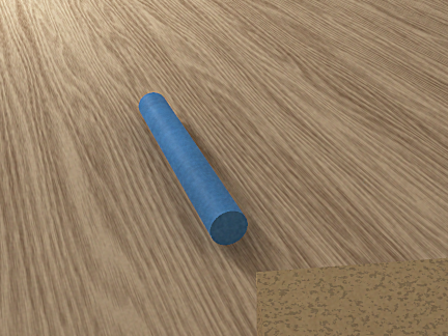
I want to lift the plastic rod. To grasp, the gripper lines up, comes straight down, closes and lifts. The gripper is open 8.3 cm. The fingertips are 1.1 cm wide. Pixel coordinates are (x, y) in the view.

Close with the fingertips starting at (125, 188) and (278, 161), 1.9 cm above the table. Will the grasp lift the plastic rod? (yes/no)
no
